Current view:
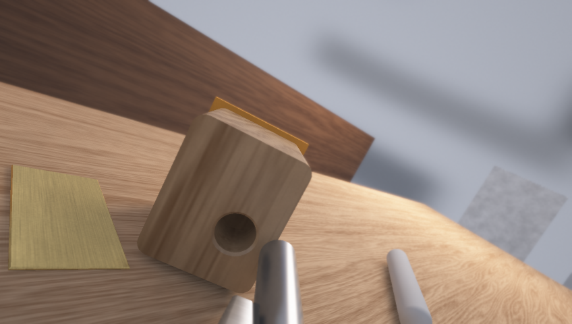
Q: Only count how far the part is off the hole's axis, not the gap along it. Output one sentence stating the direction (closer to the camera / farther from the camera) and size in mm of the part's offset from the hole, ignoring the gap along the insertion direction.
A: The part is 9.0 mm farther from the camera.

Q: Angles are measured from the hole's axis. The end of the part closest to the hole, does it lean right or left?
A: It leans right.

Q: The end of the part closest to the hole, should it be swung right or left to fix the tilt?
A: It should be swung left.

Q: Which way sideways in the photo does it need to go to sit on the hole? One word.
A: left

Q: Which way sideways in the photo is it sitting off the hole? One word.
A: right

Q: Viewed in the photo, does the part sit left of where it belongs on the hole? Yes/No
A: No
